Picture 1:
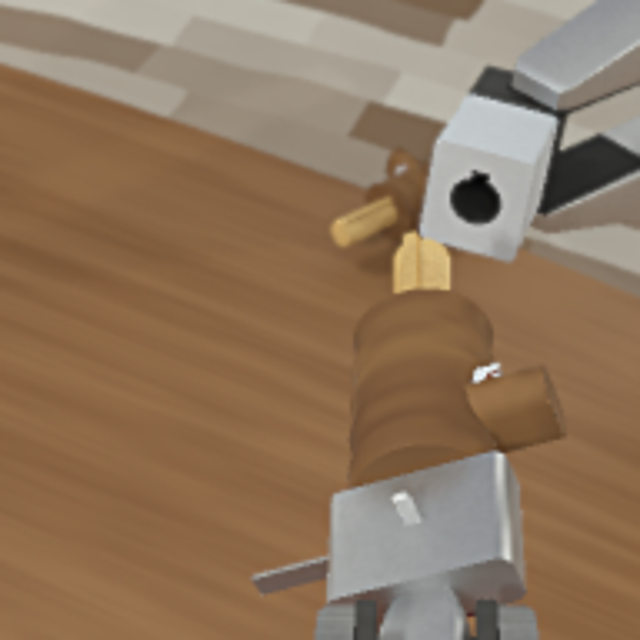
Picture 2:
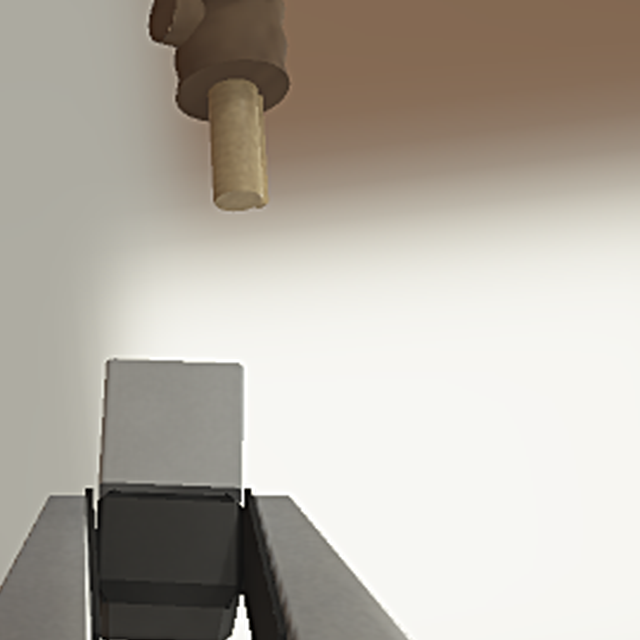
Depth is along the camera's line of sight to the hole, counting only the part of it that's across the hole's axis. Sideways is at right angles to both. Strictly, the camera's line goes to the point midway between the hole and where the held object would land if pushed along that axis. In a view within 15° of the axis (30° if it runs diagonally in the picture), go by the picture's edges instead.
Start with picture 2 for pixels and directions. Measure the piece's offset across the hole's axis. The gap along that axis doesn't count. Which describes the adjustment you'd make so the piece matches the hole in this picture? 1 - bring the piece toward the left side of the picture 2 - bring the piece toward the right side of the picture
1
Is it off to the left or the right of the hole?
right
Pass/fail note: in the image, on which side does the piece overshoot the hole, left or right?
Right
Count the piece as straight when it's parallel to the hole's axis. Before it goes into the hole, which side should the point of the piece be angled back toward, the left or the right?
It should be angled back toward the left.
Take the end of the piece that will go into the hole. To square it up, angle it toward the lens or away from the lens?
Toward the lens
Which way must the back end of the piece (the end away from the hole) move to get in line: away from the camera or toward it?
Away from the camera
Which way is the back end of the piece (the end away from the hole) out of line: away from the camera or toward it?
Toward it
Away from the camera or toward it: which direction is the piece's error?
Away from the camera.
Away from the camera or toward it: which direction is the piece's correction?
Toward the camera.
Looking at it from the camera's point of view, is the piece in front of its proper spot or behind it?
behind
